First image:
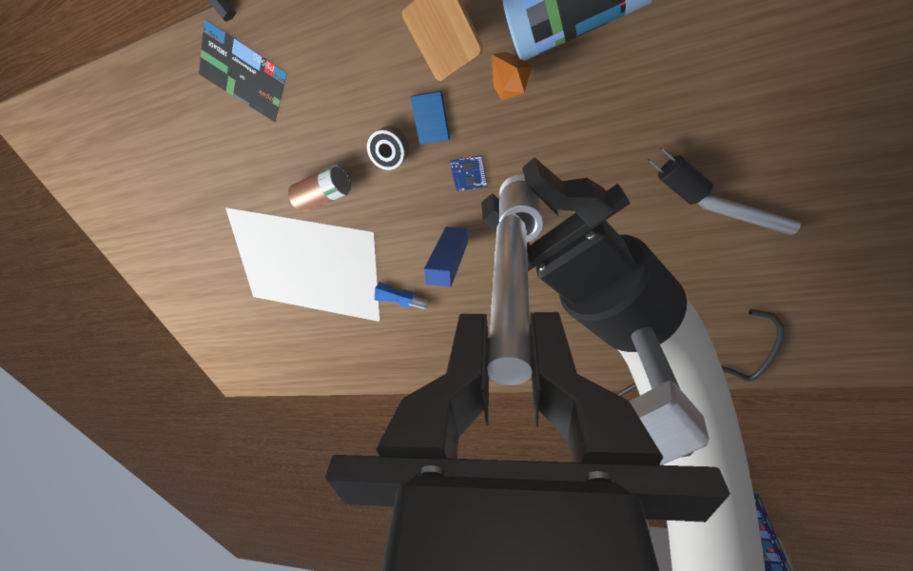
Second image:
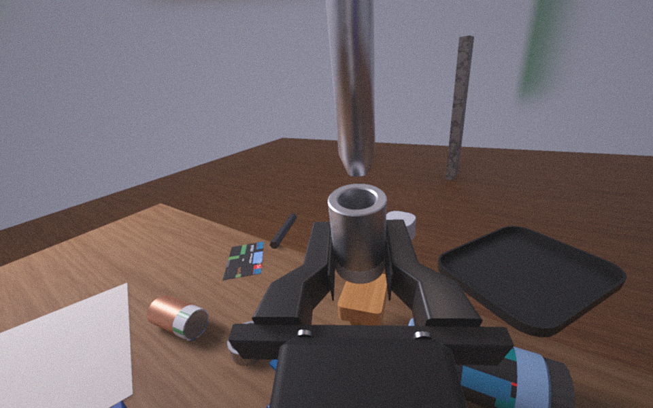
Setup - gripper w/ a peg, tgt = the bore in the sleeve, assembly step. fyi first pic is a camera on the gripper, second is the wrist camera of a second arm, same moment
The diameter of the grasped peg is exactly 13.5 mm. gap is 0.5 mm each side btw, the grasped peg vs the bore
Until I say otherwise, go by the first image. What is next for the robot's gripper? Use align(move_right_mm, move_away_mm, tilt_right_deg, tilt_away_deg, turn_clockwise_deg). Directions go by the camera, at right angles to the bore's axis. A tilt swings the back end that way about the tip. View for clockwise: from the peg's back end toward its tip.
align(4.6, 7.1, 1, 1, 0)
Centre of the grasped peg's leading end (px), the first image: (511, 220)
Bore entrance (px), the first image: (521, 225)
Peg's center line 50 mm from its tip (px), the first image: (510, 287)
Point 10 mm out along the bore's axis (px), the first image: (521, 236)
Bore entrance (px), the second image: (356, 197)
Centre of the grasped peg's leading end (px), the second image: (357, 172)
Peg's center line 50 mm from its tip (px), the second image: (350, 17)
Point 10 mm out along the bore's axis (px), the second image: (356, 174)
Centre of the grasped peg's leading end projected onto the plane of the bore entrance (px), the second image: (358, 186)
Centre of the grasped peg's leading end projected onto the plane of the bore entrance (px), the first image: (511, 213)
